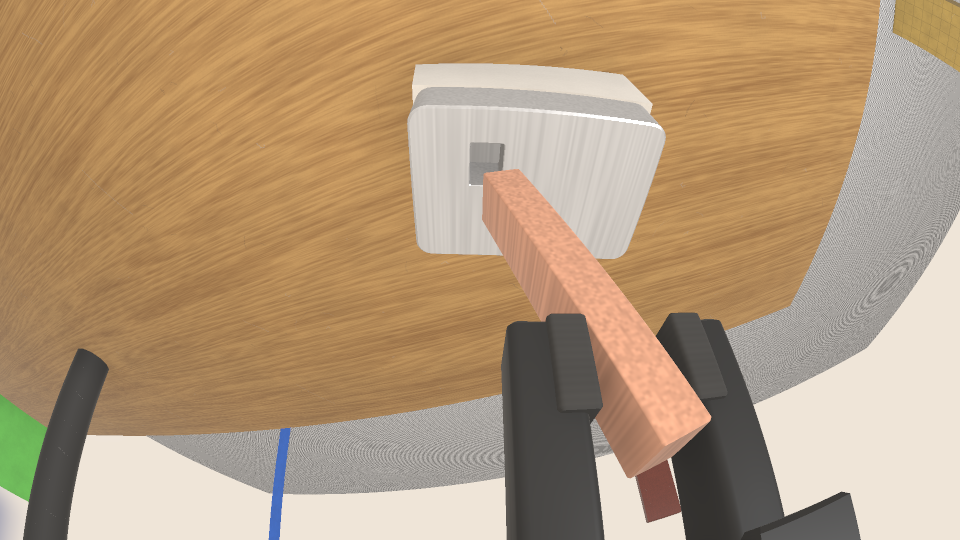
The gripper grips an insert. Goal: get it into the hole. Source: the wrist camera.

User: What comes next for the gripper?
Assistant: Swing the insert's back end 18.4 degrees to the left, pivoting on its tip. Move the insert 3.5 mm to the left and 1.6 mm further from the camera. Then guide it straight in.
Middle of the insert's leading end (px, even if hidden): (499, 194)
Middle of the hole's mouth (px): (486, 165)
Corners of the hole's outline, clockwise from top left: (470, 142), (504, 144), (501, 186), (469, 185)
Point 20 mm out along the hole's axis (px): (487, 200)
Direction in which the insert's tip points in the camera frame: [-0.31, -0.66, 0.69]
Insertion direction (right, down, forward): [0.00, -0.73, 0.69]
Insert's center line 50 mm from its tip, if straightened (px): (510, 345)
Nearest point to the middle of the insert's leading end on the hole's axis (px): (487, 199)
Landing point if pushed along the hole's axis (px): (496, 160)
